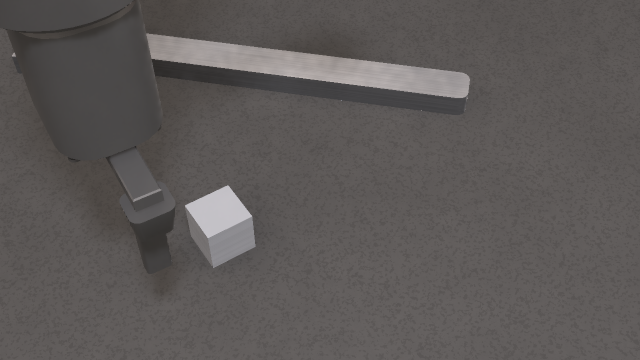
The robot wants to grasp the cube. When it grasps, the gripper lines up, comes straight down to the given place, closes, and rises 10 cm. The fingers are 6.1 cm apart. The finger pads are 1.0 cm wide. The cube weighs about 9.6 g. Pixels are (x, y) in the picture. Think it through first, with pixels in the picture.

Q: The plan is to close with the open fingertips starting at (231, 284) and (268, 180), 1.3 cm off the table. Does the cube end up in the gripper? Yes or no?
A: Way in: clear.
The fingers overlap it by 0.9 cm from their tips.
They only catch its edge, so the first finger pushes it aside.
Answer: No
